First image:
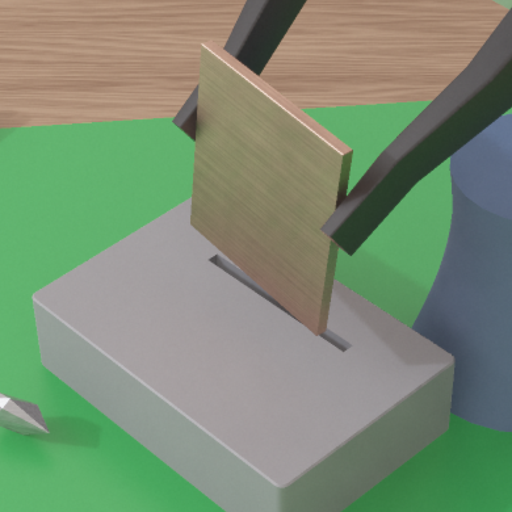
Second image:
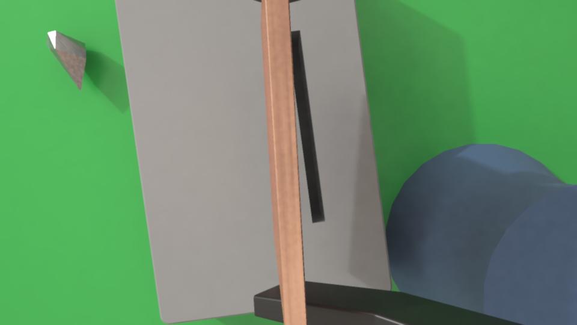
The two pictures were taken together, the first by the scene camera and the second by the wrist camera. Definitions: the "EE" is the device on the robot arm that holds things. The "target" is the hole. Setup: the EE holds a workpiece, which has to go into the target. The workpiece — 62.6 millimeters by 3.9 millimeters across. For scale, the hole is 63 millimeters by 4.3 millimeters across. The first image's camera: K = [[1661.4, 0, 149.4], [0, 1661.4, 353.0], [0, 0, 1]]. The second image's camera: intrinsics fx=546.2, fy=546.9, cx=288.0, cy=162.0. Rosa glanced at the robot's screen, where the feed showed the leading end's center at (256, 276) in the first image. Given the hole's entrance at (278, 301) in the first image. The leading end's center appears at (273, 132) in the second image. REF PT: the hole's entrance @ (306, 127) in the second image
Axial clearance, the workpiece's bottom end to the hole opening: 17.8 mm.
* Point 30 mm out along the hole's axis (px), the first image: (277, 230)
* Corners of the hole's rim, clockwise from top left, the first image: (207, 259), (217, 253), (353, 345), (343, 352)
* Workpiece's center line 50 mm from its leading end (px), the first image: (268, 153)
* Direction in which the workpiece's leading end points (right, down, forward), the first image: [-0.03, 0.69, 0.72]
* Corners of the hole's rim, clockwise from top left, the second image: (286, 31), (300, 30), (325, 221), (312, 223)
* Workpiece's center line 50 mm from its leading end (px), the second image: (281, 147)
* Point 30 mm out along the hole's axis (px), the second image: (310, 123)
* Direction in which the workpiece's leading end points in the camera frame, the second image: [-0.06, -0.11, 0.99]
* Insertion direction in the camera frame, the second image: [0.00, -0.03, 1.00]
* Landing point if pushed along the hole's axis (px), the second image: (275, 133)
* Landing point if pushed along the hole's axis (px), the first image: (256, 317)
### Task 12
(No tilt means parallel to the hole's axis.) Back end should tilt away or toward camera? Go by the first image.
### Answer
away
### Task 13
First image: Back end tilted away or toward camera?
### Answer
toward
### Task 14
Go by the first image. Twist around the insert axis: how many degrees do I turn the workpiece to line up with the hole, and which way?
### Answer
4°, counterclockwise
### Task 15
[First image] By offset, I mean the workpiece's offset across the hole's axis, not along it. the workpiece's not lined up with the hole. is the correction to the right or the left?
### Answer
to the right
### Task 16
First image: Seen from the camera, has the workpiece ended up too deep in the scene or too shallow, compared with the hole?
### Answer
Too shallow
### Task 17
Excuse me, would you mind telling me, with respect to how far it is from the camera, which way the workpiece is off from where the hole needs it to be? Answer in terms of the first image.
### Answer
Too near the camera
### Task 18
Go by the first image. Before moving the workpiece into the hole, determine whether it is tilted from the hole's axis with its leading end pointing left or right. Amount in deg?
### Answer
Left, 5°
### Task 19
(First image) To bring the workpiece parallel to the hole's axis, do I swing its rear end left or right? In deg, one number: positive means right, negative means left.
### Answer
-5
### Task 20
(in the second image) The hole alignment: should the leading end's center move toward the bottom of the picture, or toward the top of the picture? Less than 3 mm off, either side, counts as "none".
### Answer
none
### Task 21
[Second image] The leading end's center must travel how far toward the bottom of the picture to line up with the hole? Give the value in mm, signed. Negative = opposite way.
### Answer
-2.1
